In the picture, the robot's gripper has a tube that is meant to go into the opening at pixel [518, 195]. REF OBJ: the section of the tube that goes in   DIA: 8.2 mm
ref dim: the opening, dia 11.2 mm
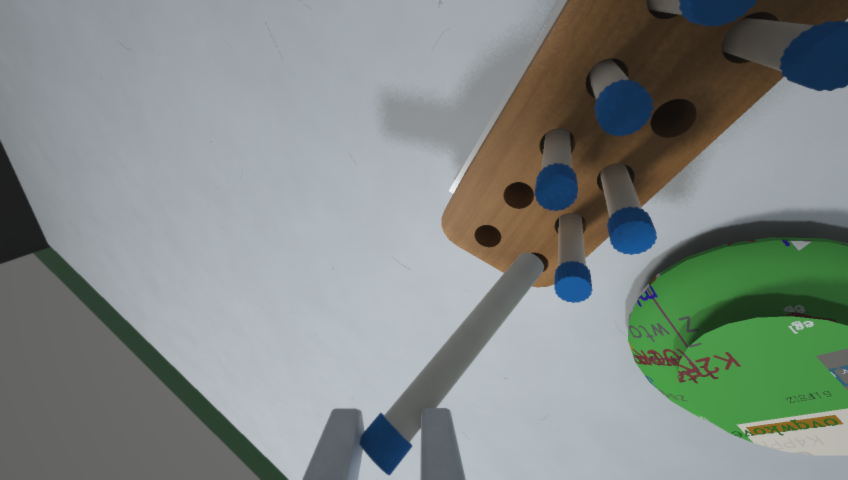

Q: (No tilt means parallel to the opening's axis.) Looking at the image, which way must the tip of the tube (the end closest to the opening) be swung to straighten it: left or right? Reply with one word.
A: left
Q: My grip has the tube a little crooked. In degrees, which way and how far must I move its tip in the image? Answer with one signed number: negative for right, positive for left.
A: 26°
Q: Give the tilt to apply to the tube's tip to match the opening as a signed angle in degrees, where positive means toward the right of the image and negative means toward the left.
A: -26°
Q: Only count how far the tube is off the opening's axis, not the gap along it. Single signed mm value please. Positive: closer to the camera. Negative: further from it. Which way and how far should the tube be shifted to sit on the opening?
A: 2.8
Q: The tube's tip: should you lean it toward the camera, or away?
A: away
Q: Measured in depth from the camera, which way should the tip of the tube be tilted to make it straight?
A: Away from the camera
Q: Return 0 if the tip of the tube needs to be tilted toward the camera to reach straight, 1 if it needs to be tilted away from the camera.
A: 1
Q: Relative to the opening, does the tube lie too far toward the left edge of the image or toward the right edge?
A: It lies too far toward the right edge.
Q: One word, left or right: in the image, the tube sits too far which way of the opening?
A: right
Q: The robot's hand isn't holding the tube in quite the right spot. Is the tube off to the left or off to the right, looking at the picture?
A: It's off to the right.
